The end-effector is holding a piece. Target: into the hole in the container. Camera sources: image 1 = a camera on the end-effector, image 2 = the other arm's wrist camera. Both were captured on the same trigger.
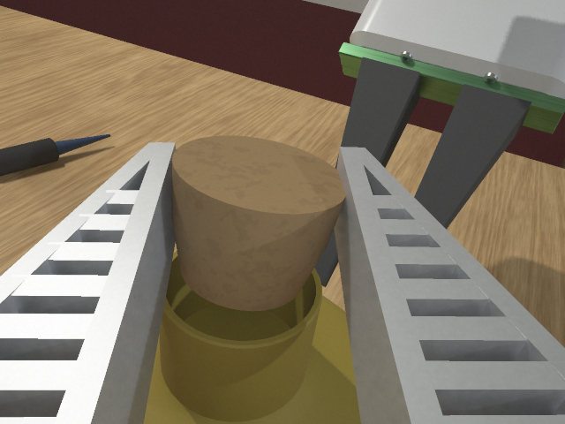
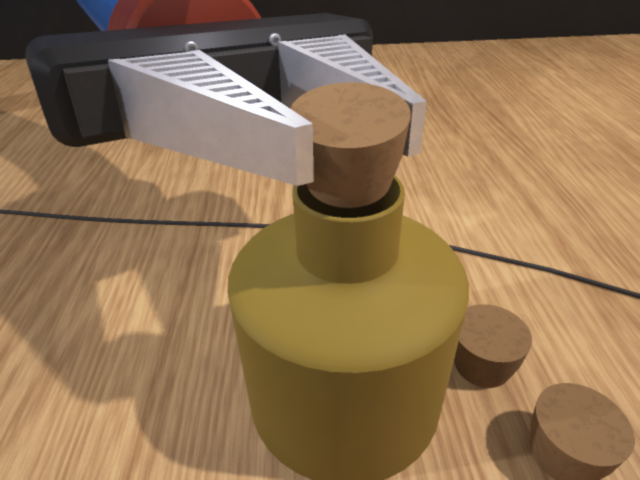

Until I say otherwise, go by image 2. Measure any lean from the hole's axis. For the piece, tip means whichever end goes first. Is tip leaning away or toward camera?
away
